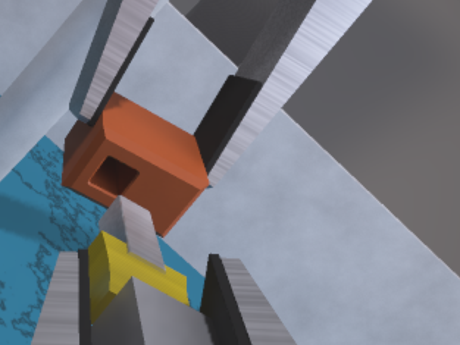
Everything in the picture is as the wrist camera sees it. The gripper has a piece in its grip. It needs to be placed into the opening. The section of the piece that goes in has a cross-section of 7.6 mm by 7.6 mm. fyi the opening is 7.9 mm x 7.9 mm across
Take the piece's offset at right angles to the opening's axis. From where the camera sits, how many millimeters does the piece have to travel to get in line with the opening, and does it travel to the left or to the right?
1.5 mm, to the left

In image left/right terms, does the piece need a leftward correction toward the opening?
Yes

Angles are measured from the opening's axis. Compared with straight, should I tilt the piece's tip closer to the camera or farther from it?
Closer to the camera.

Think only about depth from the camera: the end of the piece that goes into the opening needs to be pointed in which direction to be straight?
Toward the camera

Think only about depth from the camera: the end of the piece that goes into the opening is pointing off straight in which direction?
Away from the camera

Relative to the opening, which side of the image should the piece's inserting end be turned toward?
Right

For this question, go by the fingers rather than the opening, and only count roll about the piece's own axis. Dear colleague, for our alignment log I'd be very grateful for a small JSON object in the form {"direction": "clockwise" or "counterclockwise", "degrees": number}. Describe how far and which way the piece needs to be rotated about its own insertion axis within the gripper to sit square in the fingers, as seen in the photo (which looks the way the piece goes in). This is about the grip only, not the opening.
{"direction": "counterclockwise", "degrees": 30}

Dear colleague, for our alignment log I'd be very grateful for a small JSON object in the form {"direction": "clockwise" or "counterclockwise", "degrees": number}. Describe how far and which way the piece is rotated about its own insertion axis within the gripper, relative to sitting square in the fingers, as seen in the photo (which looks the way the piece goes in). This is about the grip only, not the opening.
{"direction": "clockwise", "degrees": 30}
